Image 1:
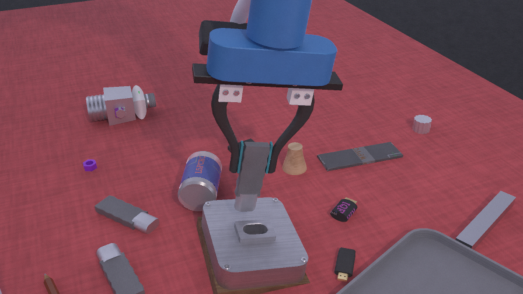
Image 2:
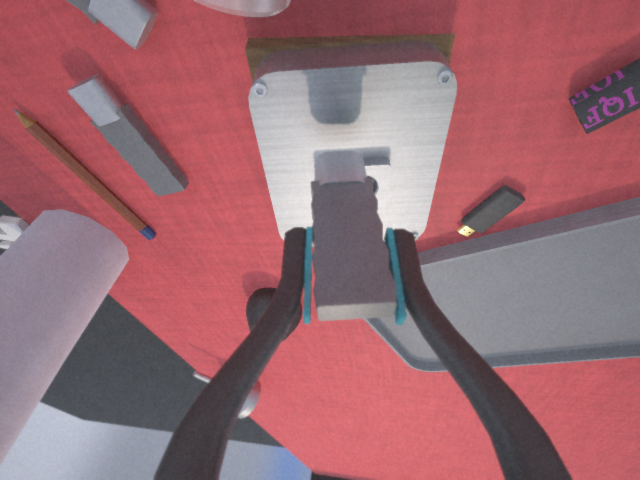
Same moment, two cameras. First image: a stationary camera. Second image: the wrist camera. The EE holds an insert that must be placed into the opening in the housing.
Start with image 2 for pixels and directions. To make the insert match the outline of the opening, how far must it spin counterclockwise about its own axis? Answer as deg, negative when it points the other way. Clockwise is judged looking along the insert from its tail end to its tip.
1
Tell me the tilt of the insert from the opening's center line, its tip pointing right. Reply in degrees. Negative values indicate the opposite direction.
-3
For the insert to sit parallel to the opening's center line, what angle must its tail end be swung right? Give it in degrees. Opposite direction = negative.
-3
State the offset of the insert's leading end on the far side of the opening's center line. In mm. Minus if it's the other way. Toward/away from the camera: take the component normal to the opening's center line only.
-20
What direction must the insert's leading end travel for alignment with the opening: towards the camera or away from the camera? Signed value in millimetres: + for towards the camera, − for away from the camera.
-20
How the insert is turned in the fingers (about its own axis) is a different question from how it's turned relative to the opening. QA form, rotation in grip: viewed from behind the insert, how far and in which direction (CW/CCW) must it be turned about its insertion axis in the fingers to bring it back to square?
4° CW
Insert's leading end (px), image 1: [244, 208]
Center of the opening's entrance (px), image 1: [255, 228]
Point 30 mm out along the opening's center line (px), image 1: [259, 200]
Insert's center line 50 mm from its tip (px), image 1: [254, 159]
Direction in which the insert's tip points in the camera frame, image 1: [-0.18, 0.85, 0.49]
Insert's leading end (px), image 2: [338, 162]
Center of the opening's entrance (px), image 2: [352, 188]
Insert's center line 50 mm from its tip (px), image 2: [351, 266]
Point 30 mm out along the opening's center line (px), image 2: [356, 240]
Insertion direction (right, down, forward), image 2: [0.01, -0.76, 0.65]
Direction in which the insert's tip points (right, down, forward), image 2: [-0.04, -0.76, 0.65]
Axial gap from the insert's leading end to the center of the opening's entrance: 7 mm
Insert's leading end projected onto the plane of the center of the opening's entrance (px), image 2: [338, 151]
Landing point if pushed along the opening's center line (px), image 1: [243, 214]
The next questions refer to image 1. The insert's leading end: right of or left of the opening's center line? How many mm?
Left, 12 mm
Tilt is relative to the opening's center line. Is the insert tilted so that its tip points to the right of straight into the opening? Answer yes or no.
no
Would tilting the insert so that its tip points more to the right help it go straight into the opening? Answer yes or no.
yes
